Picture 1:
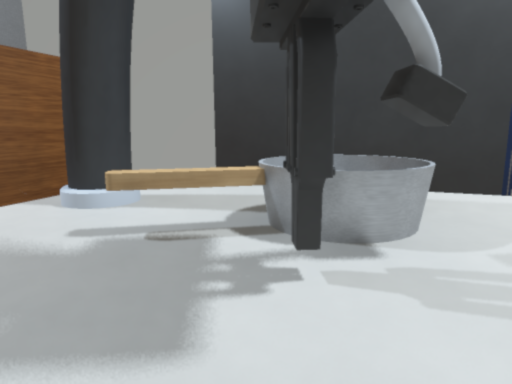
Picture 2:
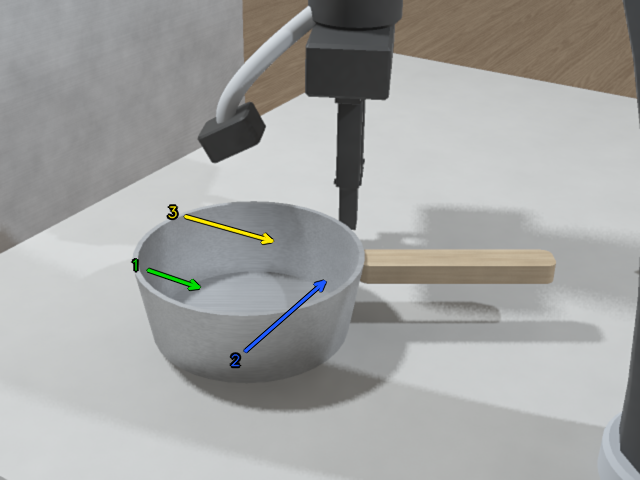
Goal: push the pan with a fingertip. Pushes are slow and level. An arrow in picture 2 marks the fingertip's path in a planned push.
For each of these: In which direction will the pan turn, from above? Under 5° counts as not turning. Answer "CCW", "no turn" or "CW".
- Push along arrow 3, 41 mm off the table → CW
